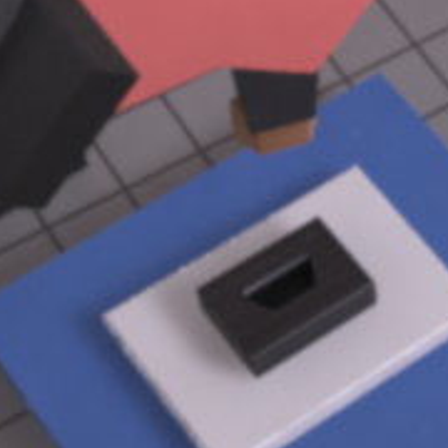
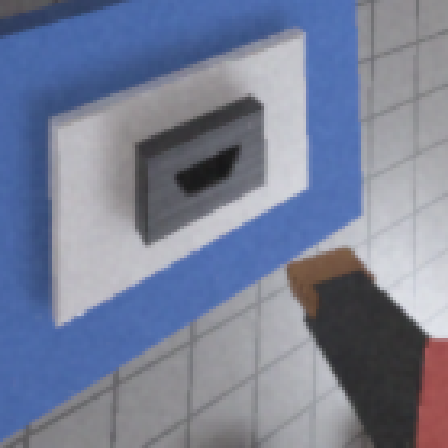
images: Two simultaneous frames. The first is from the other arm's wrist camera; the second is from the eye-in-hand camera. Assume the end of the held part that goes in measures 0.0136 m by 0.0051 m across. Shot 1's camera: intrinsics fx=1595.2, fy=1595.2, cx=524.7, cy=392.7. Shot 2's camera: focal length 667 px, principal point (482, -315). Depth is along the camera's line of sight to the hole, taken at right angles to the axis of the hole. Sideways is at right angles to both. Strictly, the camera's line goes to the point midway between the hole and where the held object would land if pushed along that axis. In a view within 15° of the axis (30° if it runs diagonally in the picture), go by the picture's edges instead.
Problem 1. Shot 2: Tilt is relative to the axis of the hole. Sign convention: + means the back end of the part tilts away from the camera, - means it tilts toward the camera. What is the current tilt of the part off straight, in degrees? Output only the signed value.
+4
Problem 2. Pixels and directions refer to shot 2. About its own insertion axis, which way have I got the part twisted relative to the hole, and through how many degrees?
Clockwise, through 17 degrees.
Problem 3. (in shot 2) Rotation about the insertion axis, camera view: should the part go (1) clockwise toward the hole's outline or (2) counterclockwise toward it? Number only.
2
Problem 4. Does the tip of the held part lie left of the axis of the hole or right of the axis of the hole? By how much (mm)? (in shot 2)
2.7 mm right
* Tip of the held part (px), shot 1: (279, 136)
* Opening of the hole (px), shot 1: (285, 284)
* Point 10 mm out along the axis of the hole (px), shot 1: (281, 255)
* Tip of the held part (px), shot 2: (314, 269)
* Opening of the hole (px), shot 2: (209, 172)
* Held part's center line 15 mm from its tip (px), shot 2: (358, 326)
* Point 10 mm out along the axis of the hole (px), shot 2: (227, 193)
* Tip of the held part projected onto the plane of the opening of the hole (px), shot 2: (223, 165)
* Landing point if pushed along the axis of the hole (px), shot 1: (300, 276)
